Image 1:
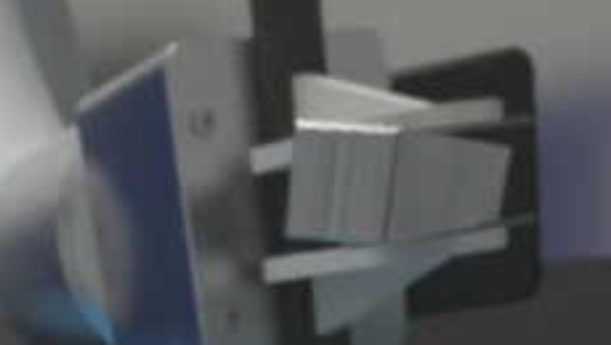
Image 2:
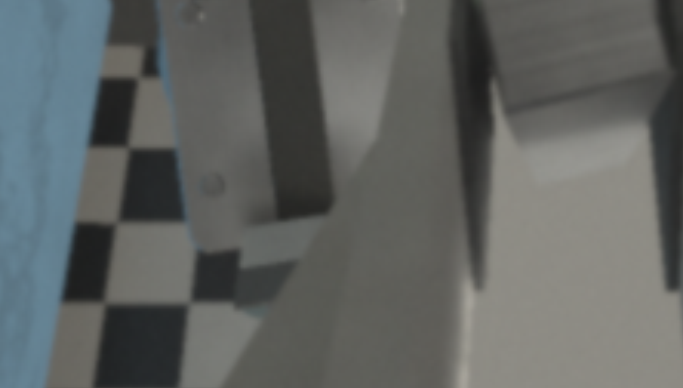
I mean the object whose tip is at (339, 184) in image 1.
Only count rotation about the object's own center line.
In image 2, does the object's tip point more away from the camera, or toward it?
Away
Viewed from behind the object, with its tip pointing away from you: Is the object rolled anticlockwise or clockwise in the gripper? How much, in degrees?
Anticlockwise, 13.2 degrees
